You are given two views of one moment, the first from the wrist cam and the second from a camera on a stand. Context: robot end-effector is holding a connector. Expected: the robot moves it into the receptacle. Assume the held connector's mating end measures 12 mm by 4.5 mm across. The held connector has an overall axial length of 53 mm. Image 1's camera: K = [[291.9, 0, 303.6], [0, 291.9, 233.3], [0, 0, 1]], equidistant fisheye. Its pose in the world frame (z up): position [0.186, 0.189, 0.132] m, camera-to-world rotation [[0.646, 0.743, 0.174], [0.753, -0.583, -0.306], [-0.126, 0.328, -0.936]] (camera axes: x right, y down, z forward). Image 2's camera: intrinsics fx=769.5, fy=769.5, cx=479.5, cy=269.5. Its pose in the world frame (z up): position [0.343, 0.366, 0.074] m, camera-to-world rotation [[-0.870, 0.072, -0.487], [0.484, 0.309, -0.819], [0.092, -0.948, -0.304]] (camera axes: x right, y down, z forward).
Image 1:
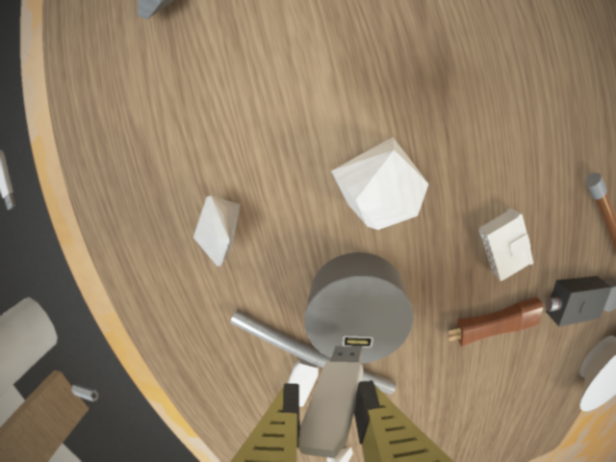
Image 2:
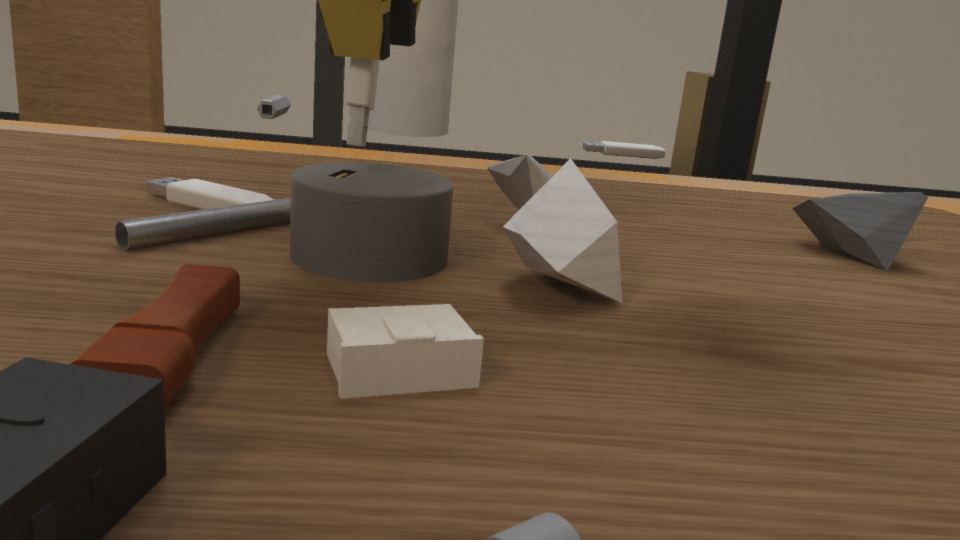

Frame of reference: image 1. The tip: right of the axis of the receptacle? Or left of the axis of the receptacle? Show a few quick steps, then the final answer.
Tip at (349, 349), receptacle at (357, 341)
Gap along the axis ≈ 8.3 mm
Pushed straight in, it lands at (349, 337)
Its miss has a component of 8.5 px left
Scale that way ≈ 2.15 px/mm
Offset = 8.5 / 2.15 = 4.0 mm
=> left
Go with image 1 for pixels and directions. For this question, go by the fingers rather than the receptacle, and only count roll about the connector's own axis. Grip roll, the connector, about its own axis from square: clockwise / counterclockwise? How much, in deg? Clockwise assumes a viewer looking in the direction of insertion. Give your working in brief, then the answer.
Across its tip, its midline runs from (335, 349) to (362, 349)
Square in the fingers, that would run from (335, 347) to (362, 351)
So it's rolled about 13° counterclockwise
=> 13° counterclockwise
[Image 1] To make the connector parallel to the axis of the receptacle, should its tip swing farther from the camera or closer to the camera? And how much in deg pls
1° closer
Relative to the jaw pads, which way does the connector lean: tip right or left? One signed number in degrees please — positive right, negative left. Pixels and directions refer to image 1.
18
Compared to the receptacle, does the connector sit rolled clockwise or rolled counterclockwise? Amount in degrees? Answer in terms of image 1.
13° counterclockwise
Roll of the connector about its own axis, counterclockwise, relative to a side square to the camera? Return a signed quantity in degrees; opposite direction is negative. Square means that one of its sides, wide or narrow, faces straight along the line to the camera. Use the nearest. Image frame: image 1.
19
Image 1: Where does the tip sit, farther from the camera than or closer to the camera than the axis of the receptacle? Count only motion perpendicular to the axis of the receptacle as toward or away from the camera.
closer
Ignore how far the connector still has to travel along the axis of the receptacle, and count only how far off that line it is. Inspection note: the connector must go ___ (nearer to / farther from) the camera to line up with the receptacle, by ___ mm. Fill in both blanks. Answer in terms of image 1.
Farther from, 2.7 mm
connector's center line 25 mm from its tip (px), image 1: (337, 391)
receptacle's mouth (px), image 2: (343, 173)
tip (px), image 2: (356, 146)
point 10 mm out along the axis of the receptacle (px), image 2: (344, 141)
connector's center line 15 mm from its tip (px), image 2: (361, 97)
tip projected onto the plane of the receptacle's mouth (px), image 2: (355, 172)
